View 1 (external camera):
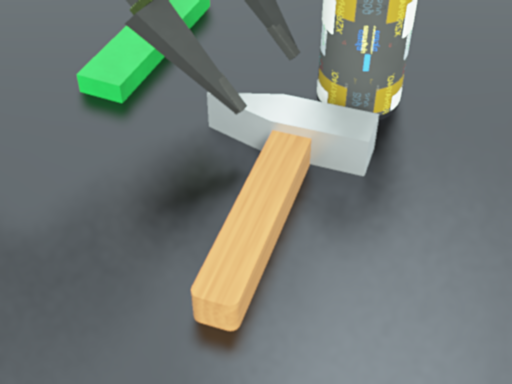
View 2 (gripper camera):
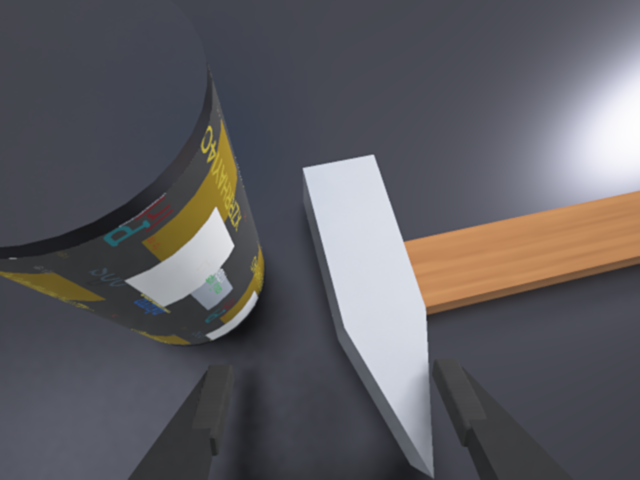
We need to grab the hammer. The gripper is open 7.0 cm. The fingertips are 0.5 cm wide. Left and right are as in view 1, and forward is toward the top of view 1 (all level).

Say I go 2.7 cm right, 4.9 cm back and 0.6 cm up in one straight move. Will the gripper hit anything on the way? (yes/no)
no
